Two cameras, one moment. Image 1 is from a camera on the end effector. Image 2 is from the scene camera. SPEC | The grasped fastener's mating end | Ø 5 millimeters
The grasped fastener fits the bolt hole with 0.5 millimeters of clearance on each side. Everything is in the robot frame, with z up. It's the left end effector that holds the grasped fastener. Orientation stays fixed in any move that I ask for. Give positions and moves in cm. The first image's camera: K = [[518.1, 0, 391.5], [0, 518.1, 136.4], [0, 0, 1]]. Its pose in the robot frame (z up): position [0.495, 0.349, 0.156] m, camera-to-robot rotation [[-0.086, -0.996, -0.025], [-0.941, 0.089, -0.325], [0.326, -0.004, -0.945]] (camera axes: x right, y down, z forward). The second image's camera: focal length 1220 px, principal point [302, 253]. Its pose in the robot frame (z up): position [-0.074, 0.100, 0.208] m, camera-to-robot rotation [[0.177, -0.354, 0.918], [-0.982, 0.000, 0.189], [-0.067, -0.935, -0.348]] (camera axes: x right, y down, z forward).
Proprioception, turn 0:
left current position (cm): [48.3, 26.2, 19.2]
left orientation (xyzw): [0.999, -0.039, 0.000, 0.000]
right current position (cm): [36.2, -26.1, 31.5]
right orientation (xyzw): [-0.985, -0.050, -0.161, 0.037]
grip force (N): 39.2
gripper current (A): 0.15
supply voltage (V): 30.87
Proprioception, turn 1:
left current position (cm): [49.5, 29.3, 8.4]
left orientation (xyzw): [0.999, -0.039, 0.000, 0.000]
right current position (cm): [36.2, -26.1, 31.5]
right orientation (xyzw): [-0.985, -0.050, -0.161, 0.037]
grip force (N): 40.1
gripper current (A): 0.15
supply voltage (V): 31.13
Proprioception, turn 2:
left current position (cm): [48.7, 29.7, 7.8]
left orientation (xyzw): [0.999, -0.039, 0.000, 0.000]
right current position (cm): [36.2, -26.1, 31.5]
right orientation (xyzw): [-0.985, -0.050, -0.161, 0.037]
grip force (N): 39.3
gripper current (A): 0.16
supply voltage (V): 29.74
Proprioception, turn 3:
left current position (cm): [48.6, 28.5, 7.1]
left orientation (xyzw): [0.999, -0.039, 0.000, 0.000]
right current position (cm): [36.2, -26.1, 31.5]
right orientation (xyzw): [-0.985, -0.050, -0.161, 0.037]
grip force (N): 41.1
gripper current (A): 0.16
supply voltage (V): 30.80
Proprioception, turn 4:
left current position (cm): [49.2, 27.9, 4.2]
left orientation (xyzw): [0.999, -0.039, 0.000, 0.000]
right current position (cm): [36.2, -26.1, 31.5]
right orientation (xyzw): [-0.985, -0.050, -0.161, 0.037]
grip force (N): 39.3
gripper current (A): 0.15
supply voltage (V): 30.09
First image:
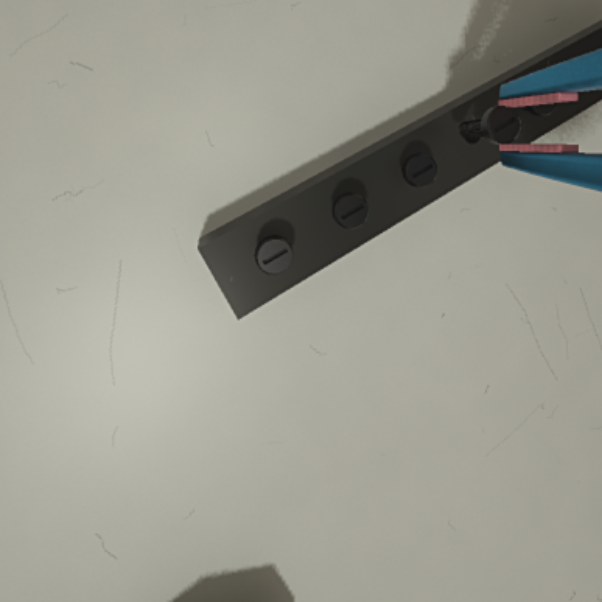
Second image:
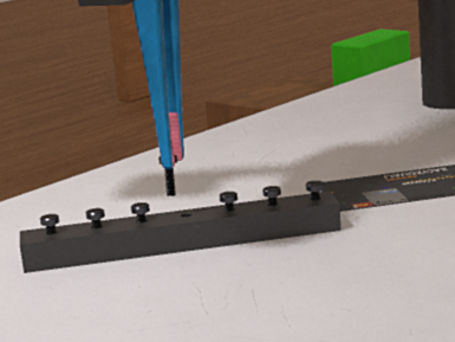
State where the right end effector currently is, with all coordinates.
[36.2, -26.1, 31.5]
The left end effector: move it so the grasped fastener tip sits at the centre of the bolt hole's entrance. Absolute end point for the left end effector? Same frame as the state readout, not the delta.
[49.0, 27.2, 3.2]
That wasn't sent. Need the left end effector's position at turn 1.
[49.5, 29.3, 8.4]
